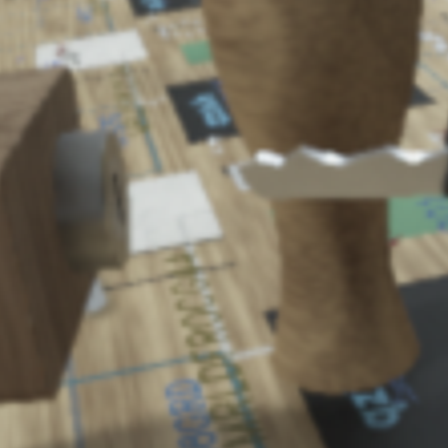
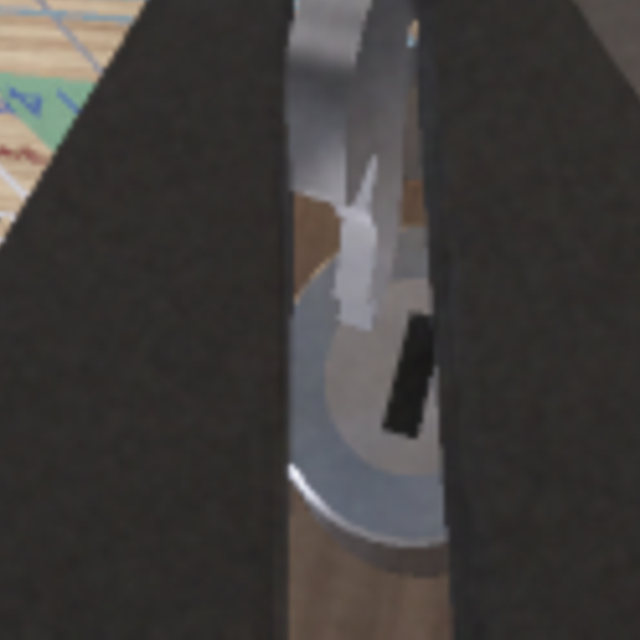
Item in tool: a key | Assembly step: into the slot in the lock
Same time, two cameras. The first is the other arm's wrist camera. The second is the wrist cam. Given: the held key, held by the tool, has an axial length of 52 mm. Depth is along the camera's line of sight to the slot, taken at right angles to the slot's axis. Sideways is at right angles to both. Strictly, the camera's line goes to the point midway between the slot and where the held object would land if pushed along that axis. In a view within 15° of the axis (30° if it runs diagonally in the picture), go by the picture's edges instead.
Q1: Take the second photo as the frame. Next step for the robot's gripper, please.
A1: Swing the key's back end 7° left and 4° away from the camera, pivoting on its tip. Move the key 1 mm right and 2 mm away from the camera. Then push it straight in.
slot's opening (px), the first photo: [118, 198]
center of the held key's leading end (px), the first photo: [243, 173]
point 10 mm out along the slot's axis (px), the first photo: [177, 192]
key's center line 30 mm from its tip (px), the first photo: [428, 169]
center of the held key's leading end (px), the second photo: [367, 297]
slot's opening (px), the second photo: [414, 373]
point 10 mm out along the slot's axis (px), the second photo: [397, 323]
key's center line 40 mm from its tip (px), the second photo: [368, 18]
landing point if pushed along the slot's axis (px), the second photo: [407, 406]
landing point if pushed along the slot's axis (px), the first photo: [115, 185]
